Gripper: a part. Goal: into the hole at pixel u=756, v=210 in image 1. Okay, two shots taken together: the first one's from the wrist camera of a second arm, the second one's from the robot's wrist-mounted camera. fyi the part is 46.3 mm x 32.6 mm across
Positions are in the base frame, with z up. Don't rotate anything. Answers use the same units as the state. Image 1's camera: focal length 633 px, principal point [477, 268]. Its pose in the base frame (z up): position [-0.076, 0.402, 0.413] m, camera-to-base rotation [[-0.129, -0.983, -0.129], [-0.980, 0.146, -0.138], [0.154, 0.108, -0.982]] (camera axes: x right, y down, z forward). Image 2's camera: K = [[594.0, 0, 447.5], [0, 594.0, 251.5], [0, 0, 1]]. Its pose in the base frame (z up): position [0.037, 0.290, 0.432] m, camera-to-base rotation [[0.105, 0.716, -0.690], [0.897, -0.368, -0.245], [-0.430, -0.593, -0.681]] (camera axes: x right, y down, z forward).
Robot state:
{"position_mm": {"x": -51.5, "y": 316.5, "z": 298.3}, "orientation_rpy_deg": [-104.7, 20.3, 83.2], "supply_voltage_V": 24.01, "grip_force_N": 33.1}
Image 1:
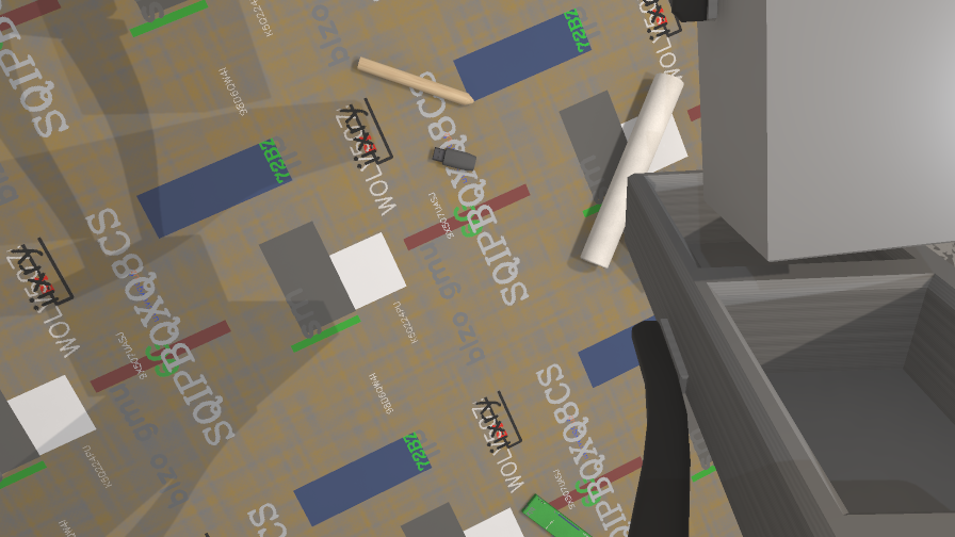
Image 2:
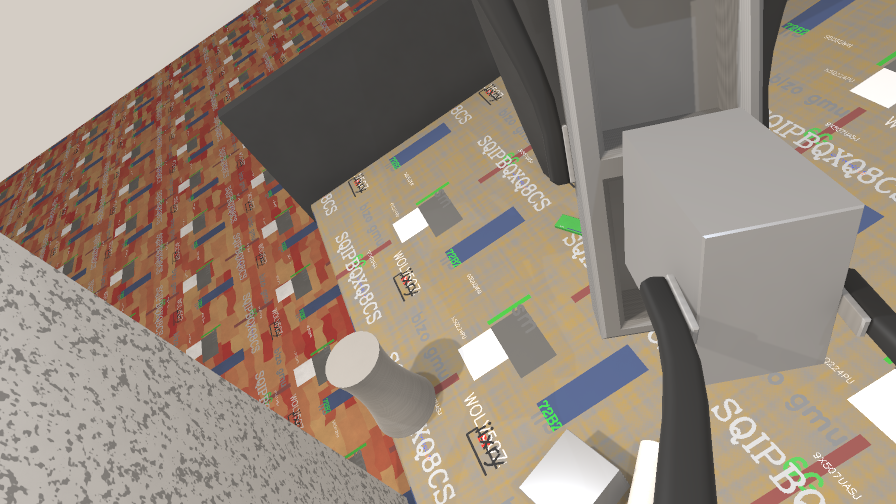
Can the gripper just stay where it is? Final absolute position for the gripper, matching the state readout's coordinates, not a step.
{"x": -51.5, "y": 316.5, "z": 298.3}
